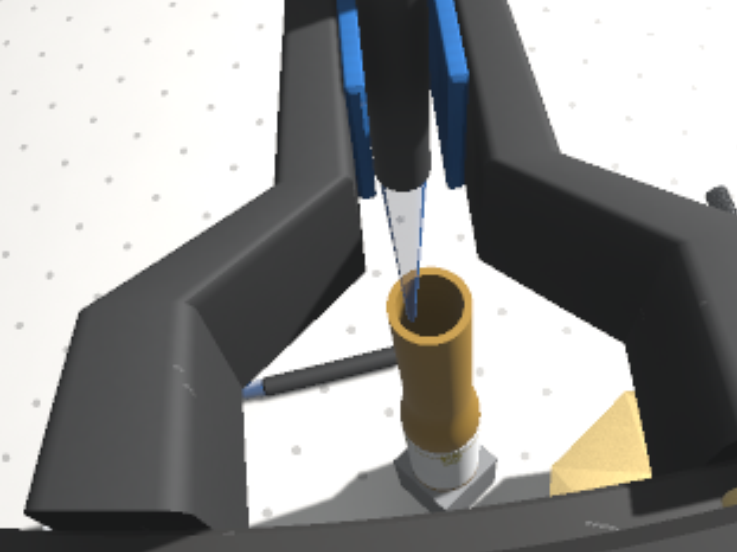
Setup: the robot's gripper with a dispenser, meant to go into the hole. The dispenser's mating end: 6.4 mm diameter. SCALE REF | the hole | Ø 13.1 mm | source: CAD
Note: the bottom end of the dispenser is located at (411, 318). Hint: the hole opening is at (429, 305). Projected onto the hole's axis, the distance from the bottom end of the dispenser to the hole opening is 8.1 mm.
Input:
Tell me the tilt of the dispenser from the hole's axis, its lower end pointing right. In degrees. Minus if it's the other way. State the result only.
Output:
-2
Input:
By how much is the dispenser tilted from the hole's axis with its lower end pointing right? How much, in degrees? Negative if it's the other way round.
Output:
-2
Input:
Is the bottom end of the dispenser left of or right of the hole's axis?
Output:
left
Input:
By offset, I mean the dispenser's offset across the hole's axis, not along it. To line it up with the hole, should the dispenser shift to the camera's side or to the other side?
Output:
the other side
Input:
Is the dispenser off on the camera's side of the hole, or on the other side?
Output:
the camera's side
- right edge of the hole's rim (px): (463, 300)
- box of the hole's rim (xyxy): [395, 274, 464, 336]
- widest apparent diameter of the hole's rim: 69 px
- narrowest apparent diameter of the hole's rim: 62 px
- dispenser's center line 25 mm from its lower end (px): (407, 255)
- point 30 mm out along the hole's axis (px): (421, 230)
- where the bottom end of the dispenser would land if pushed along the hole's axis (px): (414, 335)
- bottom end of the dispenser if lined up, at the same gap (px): (427, 287)
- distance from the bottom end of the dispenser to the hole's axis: 6.8 mm
